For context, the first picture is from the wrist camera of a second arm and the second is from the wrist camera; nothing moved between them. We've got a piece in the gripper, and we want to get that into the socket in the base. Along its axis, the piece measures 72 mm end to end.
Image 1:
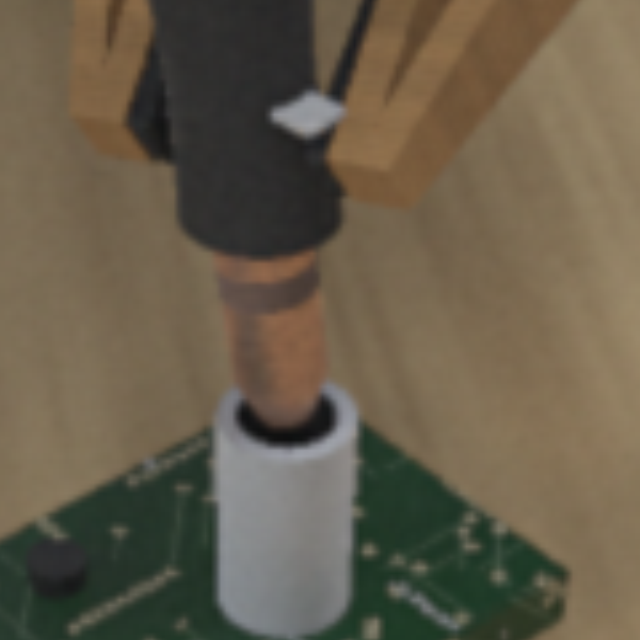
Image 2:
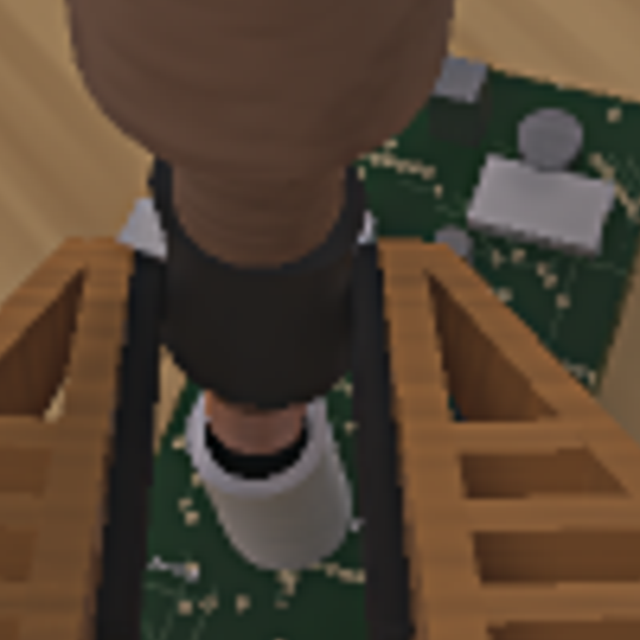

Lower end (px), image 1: [286, 412]
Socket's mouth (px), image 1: [286, 415]
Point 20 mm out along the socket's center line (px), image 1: [291, 165]
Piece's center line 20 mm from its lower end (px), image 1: [250, 152]
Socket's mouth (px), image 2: [257, 431]
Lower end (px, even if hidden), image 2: [256, 427]
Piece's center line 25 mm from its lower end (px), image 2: [257, 266]
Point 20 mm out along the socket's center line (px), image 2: [211, 311]
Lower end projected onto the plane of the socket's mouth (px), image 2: [256, 430]
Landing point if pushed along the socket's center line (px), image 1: [286, 416]
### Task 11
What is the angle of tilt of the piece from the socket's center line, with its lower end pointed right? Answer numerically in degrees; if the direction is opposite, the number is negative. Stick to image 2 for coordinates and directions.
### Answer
-8
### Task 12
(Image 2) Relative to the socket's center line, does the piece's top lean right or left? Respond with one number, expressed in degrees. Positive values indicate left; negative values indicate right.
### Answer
-8
